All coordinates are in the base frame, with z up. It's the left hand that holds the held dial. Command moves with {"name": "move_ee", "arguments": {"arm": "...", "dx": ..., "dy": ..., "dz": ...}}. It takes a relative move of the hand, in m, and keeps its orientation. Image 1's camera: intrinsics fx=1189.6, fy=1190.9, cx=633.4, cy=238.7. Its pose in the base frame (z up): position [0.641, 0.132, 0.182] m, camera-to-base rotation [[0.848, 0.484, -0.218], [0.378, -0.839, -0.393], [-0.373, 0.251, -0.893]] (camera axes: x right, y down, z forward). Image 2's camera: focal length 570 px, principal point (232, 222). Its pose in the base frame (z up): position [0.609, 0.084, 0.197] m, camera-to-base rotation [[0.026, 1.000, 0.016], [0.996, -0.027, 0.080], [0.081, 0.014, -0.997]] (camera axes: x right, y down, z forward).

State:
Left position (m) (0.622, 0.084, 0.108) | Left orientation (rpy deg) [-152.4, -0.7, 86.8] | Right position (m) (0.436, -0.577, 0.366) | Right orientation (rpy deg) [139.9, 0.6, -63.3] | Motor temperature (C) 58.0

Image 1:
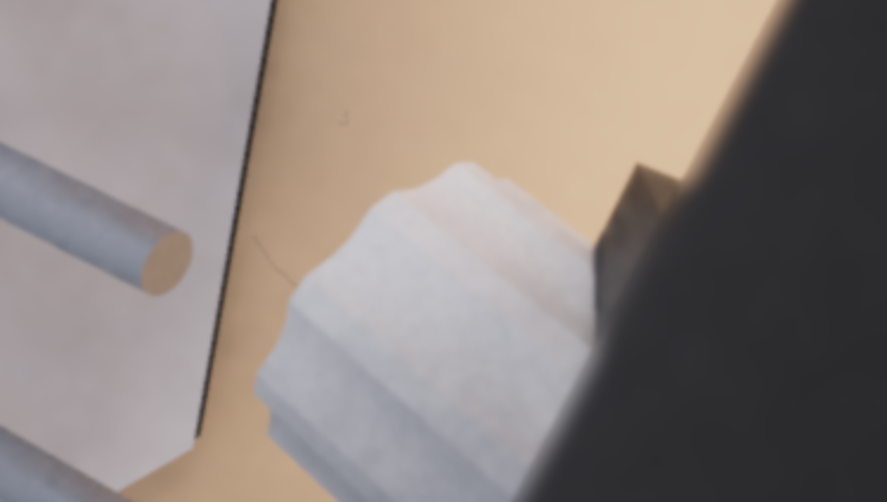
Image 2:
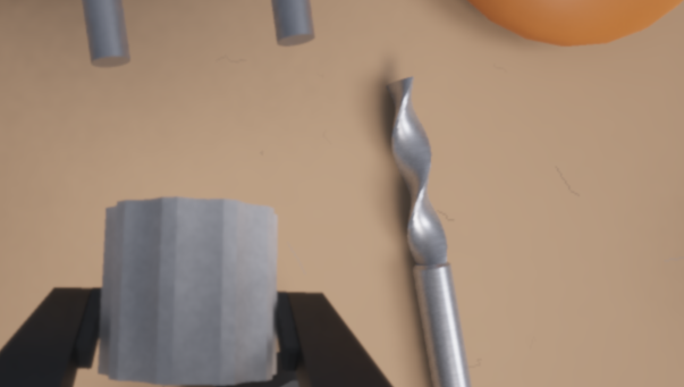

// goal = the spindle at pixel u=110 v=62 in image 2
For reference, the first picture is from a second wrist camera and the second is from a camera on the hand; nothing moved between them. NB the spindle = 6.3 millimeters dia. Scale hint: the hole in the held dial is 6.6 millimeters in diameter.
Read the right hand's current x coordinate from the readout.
0.436
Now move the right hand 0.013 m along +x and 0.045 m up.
{"name": "move_ee", "arguments": {"arm": "right", "dx": 0.013, "dy": 0.000, "dz": 0.045}}
